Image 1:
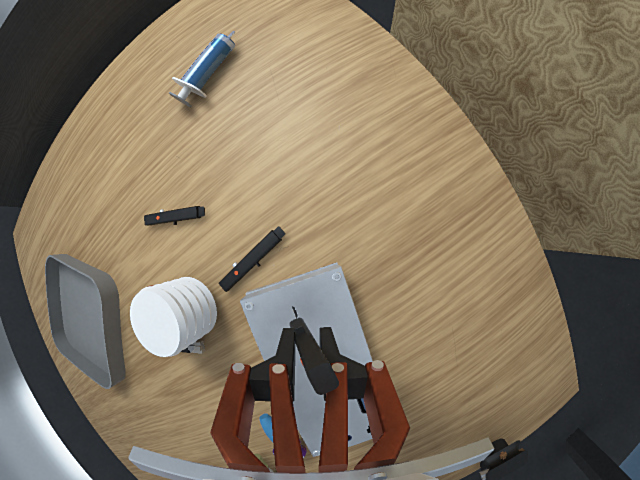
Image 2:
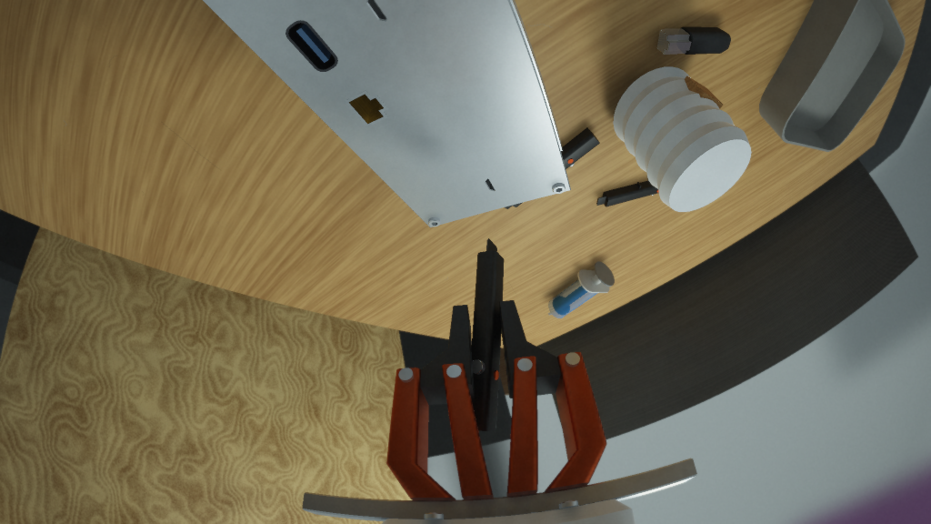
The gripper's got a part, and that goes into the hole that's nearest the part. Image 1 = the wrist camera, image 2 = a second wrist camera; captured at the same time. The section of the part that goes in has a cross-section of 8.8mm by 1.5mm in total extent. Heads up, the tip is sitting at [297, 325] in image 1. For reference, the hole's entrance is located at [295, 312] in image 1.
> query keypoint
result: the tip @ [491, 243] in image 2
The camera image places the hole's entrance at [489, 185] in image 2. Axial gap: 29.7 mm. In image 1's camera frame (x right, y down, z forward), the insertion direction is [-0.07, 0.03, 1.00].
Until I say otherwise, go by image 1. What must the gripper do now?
Tilt the part's rear end 7° left and 2° down in the image, pivoting on its tip. Twist it 4° clockwise, as seen from its rear end. Move the part 2 mm left. Then push it straight in.

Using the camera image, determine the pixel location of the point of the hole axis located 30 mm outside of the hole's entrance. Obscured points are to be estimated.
[294, 324]

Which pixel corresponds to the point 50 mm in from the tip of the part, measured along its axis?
[311, 355]

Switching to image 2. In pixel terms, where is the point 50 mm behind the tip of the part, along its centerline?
[485, 368]

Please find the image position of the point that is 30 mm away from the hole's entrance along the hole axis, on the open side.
[496, 243]

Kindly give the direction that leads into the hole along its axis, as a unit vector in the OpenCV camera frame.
[-0.05, -0.90, 0.44]

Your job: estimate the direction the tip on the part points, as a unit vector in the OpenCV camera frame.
[0.07, -0.91, 0.40]

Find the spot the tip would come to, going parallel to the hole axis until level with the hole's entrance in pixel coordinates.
[485, 185]

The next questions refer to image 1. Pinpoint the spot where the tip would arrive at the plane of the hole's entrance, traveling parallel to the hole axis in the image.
[298, 312]

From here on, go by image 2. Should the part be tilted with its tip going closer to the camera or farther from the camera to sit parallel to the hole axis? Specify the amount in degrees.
farther, 2°
